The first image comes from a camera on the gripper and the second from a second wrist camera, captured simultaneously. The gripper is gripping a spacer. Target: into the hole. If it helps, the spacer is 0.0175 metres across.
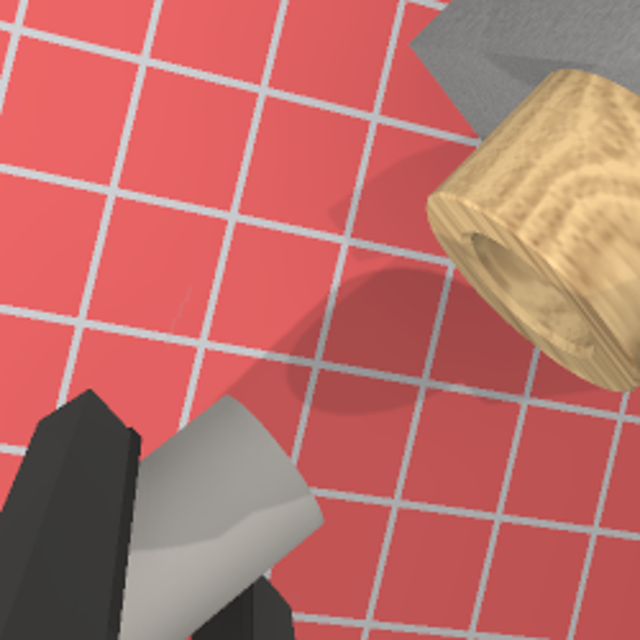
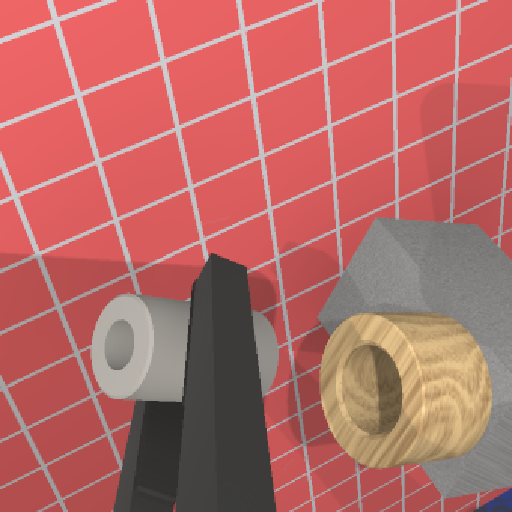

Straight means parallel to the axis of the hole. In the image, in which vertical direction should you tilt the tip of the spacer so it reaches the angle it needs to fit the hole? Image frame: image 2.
Up
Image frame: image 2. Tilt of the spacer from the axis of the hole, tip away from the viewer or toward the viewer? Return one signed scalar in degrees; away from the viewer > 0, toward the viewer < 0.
7
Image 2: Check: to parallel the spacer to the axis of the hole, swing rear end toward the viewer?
no
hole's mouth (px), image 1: [526, 294]
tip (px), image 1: [272, 459]
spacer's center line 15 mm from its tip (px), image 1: [164, 546]
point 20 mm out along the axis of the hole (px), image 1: [408, 421]
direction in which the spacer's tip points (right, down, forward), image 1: [0.78, -0.55, 0.30]
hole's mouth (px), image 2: [367, 389]
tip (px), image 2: [245, 356]
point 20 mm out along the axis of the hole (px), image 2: [296, 394]
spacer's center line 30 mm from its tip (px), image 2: [121, 345]
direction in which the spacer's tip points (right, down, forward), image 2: [0.73, 0.27, 0.63]
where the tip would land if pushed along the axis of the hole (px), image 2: [370, 351]
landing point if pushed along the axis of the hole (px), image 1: [474, 248]
